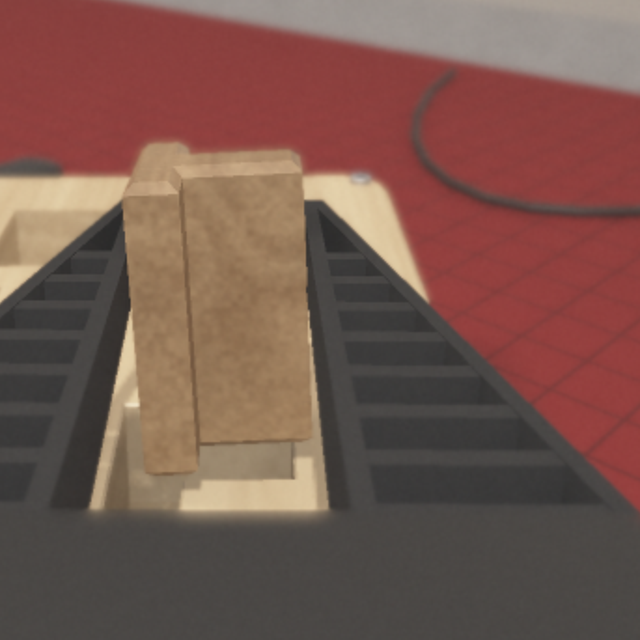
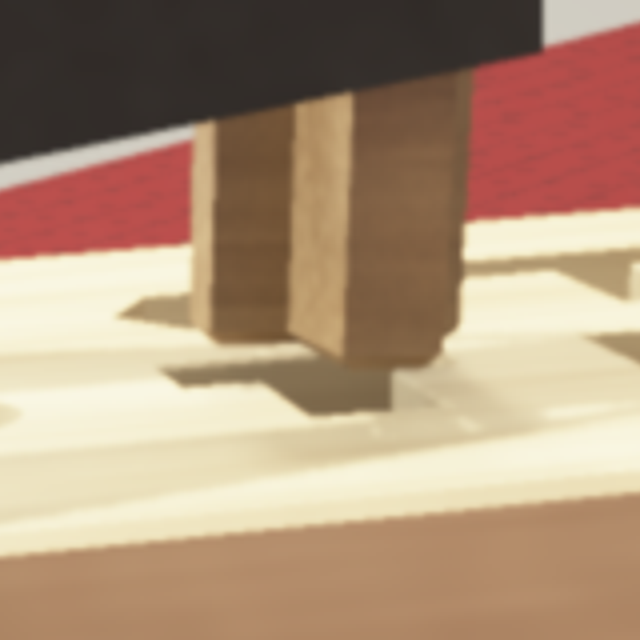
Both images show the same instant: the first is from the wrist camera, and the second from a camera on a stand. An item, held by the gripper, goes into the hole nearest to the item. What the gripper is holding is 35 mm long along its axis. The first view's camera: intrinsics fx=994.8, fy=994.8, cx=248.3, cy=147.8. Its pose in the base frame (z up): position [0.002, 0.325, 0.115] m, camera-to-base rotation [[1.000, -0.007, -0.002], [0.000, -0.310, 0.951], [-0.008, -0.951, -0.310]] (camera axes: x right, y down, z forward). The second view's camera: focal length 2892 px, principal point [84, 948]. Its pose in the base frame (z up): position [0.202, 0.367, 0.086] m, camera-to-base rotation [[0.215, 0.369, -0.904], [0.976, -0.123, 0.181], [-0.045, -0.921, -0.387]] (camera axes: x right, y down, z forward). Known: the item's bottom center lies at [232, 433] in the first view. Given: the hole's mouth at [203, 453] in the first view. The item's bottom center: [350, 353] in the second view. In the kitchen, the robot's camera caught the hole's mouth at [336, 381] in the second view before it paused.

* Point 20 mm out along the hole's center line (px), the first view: [199, 307]
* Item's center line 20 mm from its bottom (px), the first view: [223, 281]
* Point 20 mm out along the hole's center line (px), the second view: [333, 103]
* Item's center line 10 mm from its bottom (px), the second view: [356, 212]
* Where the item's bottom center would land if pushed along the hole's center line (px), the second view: [351, 390]
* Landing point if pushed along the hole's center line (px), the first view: [232, 452]
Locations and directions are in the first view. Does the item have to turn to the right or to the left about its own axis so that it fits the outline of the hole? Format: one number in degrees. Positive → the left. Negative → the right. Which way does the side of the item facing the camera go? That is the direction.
0
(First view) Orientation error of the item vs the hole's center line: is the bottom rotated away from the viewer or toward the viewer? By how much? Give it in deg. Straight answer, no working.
4 degrees toward
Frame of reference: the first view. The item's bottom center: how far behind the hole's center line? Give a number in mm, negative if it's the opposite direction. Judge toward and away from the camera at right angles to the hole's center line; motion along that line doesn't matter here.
-0.2
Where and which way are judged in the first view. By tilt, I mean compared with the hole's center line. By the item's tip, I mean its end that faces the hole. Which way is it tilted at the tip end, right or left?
right
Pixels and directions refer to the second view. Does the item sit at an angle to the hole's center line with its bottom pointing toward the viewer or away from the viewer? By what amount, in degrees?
3 degrees toward
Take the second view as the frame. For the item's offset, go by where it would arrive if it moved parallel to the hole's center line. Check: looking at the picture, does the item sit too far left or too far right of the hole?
Too far right
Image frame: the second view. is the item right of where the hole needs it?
yes
